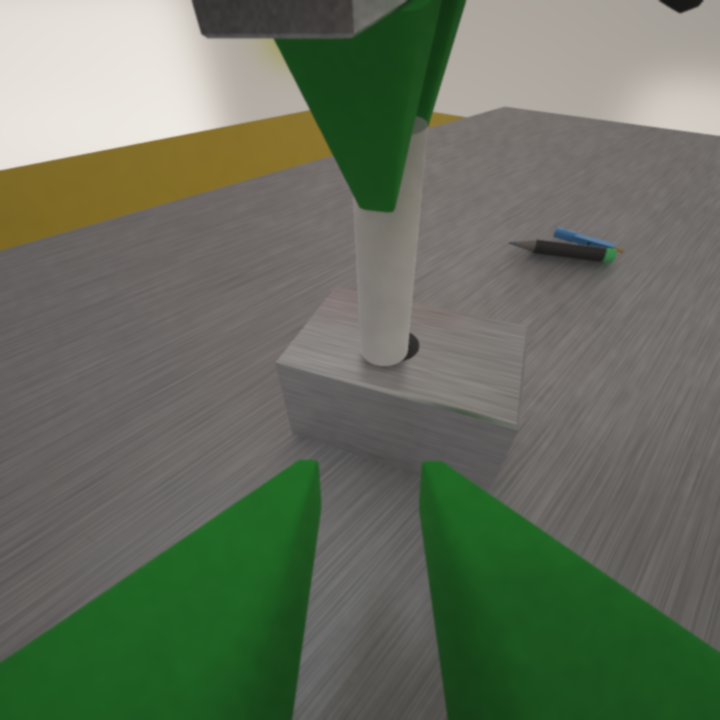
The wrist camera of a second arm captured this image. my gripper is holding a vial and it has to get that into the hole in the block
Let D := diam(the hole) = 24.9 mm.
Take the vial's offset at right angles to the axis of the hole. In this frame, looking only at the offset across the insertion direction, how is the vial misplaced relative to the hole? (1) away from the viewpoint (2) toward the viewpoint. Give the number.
2
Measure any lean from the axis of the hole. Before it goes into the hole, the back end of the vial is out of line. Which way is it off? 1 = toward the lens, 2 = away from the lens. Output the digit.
1
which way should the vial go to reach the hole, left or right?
right
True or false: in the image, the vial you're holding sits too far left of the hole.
True
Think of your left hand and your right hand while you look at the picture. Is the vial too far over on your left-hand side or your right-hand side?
It's too far over on the left-hand side.
